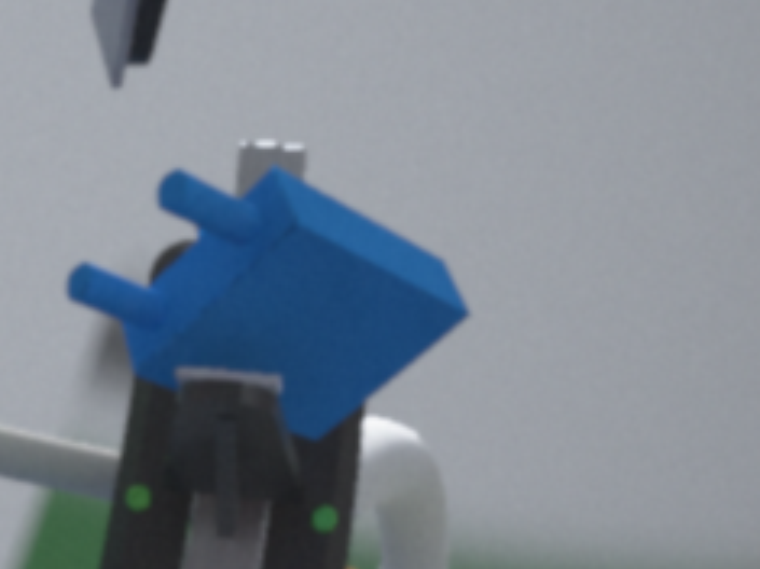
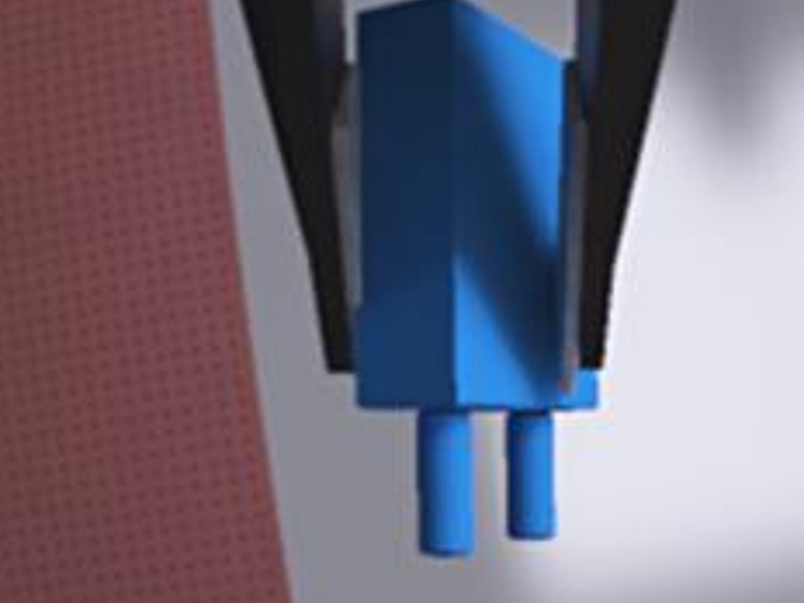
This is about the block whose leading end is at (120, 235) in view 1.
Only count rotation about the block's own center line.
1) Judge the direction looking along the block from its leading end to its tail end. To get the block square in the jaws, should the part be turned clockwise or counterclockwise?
Clockwise
